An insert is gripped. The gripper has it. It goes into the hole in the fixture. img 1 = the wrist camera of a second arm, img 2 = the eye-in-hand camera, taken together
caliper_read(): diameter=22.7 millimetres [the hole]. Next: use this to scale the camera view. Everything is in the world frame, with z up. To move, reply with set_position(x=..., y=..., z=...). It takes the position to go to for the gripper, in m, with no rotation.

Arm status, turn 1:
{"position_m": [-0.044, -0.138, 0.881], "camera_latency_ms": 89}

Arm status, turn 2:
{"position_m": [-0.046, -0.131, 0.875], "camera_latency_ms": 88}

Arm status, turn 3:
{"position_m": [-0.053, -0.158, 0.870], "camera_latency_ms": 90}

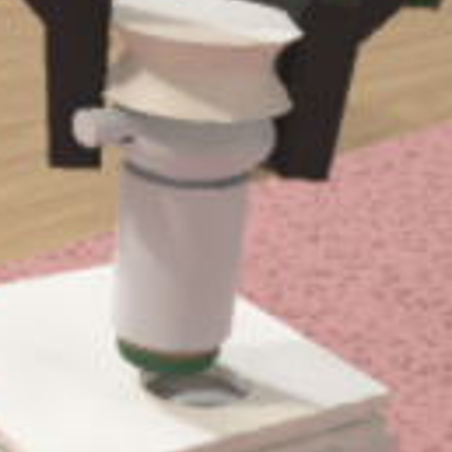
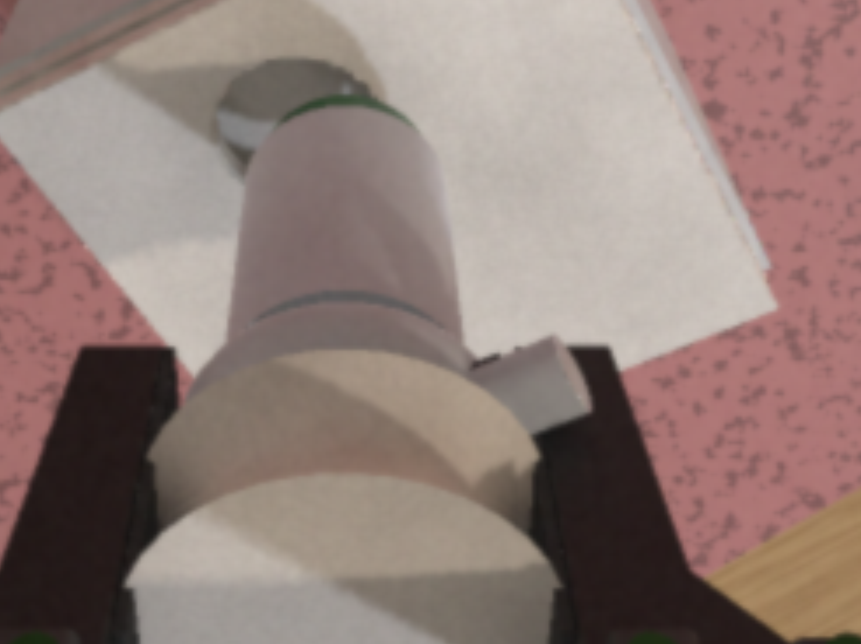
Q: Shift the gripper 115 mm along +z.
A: set_position(x=-0.053, y=-0.158, z=0.985)
